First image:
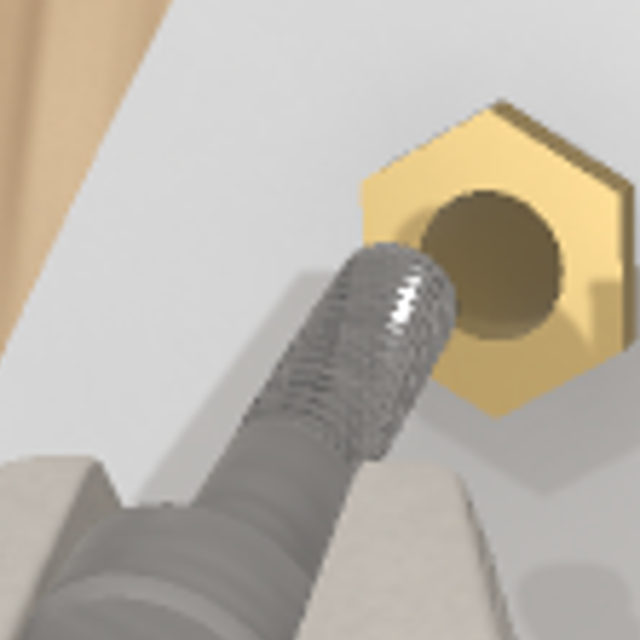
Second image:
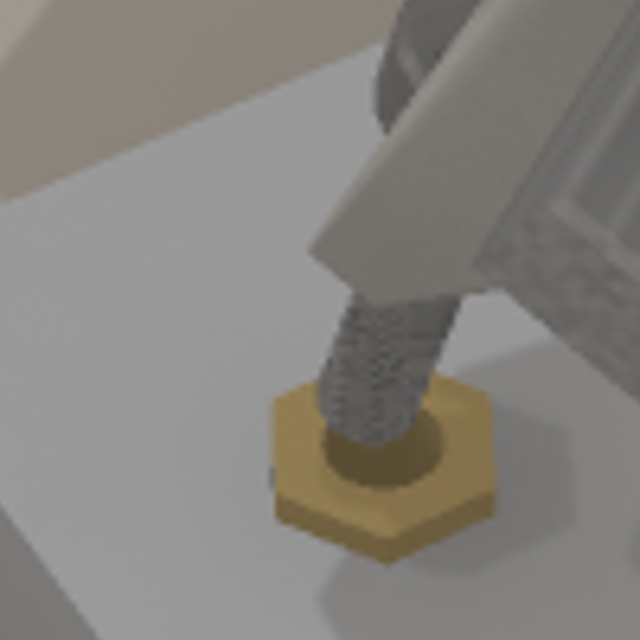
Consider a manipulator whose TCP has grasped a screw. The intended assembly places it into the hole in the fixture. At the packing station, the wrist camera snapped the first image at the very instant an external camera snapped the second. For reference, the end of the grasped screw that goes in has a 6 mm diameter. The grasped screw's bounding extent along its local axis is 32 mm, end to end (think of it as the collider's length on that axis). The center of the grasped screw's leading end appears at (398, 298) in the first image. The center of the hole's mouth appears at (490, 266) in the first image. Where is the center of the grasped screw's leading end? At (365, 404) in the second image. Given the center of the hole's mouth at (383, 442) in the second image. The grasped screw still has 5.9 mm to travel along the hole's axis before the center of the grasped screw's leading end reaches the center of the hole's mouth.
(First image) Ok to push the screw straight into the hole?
Not yet. Swing the screw's back end 15° toward the top of the picture, pivoting on its tip. Move the screw 2.6 mm to the right. Then guide it straight in.
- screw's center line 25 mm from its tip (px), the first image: (213, 611)
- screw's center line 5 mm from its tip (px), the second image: (385, 352)
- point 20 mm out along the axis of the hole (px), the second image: (381, 198)
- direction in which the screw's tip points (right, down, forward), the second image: [-0.18, 0.56, 0.81]
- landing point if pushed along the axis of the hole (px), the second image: (365, 473)
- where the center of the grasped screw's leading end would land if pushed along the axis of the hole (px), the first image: (439, 268)
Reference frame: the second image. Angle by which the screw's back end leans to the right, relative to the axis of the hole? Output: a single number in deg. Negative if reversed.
13
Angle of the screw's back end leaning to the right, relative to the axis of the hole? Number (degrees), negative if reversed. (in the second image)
13
